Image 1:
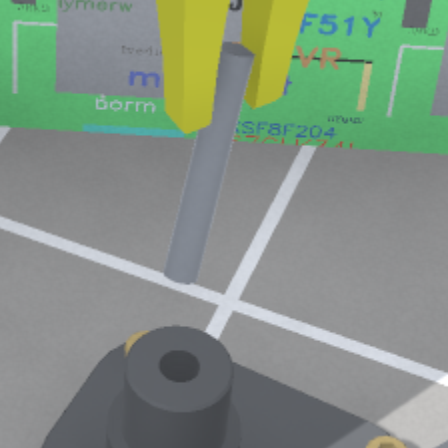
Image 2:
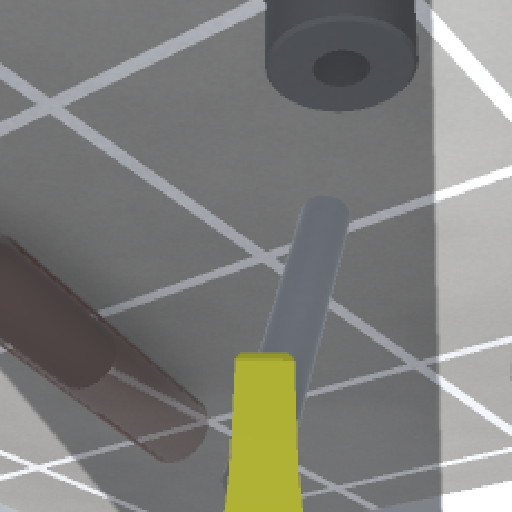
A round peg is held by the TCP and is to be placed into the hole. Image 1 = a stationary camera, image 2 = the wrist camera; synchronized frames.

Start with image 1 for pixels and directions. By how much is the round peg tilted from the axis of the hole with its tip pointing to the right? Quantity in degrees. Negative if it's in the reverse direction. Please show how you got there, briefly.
Tip at (180, 275)
30 mm back along its center line: (234, 59)
If it were straight, that would be at (196, 101)
The difference has a component of 35.0 px to the right
At about 8.49 px/mm, that's 35.0 / 8.49 = 4.1 mm
Its back end leans asin(4.1 / 30) = 8° that way, so its tip points to the left
So: -8

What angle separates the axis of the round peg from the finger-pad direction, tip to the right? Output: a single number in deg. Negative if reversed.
-18

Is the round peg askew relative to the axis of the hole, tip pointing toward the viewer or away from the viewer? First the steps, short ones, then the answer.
If it were straight, the round peg would be seen about 42° from end-on
It's seen about 63° from end-on
Its back end leans 63 - 42 = 21° away from the viewer, so its tip points toward the viewer
So: toward

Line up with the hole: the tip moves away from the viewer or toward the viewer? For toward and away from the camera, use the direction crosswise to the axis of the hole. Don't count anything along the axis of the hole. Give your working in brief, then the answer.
Image 1: tip at (180, 275), hole at (179, 366)
Image 2: tip at (325, 215), hole at (341, 68)
Let g be the gap along the axis, d the offset away from image 1's camera, and s the offset to the right in image 1
s ≈ -0.9 mm
In image 1 it looks 11.3 mm out along the axis: 0.63 g + 0.78 d = 11.3
In image 2 it looks 12.7 mm out along the axis: 0.79 g - 0.4 d - 0.47 s = 12.7
Solving: g = 16.2 mm, d = 1.4 mm
So: toward

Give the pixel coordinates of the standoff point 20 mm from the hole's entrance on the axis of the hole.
(189, 263)

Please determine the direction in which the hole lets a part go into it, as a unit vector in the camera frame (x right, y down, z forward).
[-0.04, 0.77, 0.64]

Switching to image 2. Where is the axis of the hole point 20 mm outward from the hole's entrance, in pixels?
(345, 252)

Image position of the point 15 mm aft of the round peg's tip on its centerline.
(294, 331)

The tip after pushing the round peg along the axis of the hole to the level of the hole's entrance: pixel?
(323, 68)

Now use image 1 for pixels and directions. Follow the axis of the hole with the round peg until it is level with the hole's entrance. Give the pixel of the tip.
(173, 357)

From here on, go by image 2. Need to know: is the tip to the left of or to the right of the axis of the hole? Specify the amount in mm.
left, 1.7 mm

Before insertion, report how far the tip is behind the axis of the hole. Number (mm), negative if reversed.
-0.2
